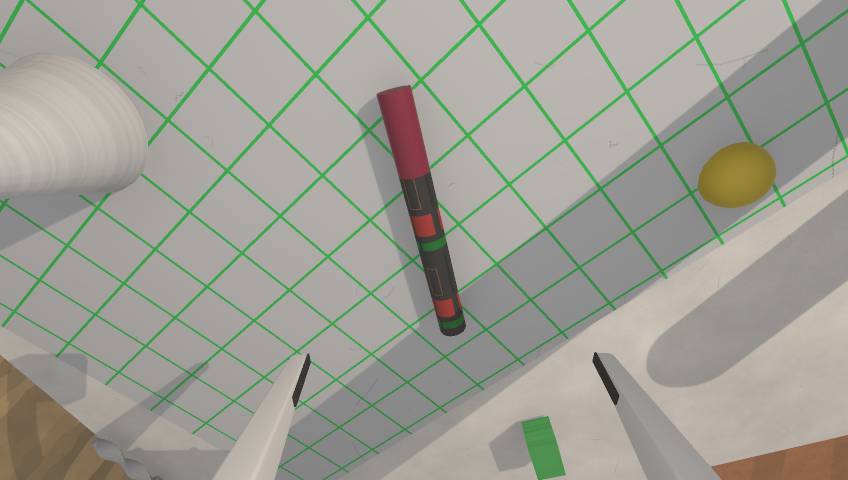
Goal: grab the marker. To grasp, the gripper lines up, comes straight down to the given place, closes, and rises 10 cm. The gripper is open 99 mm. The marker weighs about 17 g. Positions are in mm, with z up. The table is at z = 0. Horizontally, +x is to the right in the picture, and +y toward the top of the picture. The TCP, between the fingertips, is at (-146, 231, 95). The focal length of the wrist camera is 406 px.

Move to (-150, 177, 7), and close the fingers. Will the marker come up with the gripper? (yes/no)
yes

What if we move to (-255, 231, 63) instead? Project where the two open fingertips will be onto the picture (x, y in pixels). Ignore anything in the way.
(68, 303) and (305, 302)

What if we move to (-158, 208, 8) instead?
(331, 276) and (505, 275)

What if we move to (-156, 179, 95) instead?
(301, 452) and (543, 451)

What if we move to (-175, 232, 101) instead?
(217, 368) and (512, 366)

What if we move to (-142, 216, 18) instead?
(356, 274) and (541, 273)

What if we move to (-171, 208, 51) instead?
(286, 325) and (495, 324)

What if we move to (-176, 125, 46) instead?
(301, 434) and (473, 433)
